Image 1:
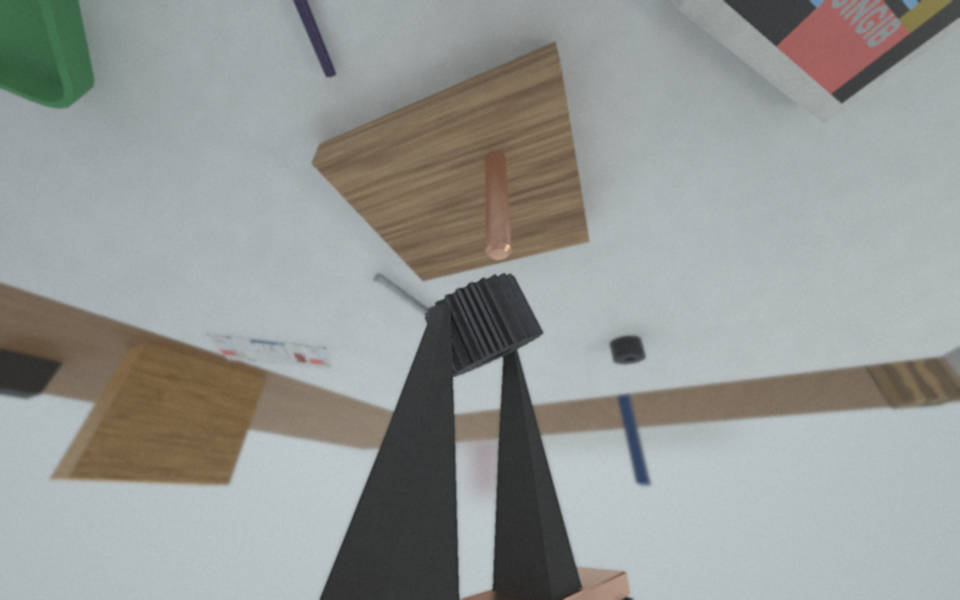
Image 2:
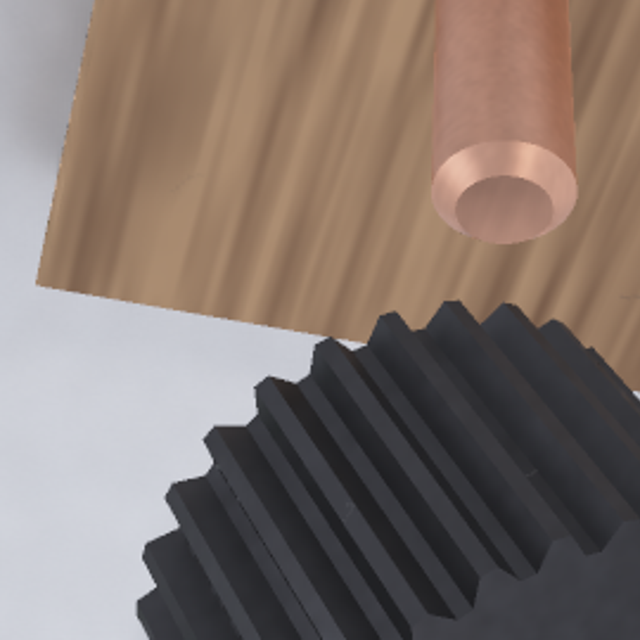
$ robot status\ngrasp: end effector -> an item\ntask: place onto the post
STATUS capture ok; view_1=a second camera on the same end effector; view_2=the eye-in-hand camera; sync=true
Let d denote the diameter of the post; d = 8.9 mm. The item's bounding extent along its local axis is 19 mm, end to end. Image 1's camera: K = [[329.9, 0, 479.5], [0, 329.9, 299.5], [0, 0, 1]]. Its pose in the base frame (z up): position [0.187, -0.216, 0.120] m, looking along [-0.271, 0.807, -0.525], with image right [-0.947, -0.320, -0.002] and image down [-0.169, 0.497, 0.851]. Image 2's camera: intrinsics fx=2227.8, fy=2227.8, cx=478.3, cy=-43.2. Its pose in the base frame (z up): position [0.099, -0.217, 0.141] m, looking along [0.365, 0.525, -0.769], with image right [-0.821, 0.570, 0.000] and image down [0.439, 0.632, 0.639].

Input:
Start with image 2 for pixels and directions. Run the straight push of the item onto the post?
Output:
No. Swing the item's rear end 27° left and 13° to the far side, pivoting on its leading end. Shift the item 6 mm right and 7 mm to the near side. Then push it straight on.
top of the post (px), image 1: (498, 254)
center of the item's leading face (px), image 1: (470, 298)
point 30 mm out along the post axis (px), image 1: (501, 335)
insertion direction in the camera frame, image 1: [0.00, -0.85, 0.52]
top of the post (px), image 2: (504, 210)
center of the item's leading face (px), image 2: (394, 531)
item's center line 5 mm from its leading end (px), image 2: (433, 589)
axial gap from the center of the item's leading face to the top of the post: 18 mm
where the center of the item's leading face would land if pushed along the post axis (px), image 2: (403, 287)
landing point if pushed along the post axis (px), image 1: (471, 252)
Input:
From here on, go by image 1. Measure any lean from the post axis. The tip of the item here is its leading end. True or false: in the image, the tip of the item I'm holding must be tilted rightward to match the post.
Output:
True
